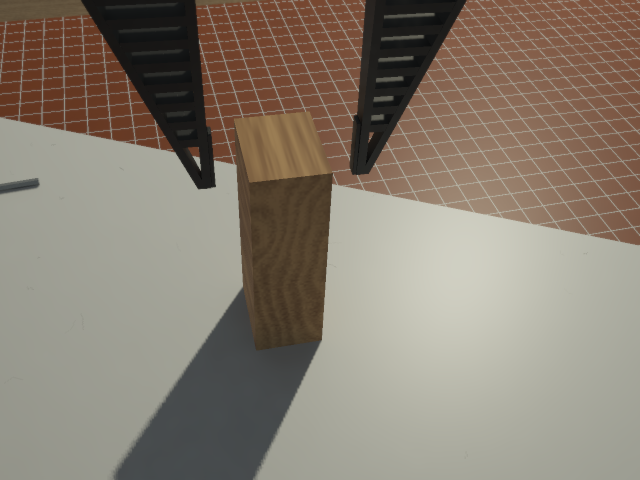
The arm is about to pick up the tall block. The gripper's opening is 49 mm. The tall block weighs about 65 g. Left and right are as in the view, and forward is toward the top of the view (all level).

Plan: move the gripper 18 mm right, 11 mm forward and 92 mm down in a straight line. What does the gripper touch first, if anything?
The tall block
